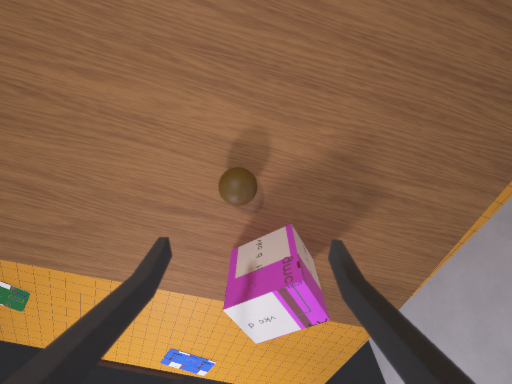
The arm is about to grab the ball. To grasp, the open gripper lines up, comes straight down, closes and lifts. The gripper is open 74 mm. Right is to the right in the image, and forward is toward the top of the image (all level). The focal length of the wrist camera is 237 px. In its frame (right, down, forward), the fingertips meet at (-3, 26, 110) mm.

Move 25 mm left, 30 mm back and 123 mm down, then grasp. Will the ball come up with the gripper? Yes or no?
Yes

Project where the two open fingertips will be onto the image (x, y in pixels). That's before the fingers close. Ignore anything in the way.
(191, 185) and (266, 186)

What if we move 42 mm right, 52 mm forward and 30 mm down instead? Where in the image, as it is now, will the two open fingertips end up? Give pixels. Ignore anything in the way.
(262, 118) and (418, 121)

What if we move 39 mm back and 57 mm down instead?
(204, 235) and (302, 236)
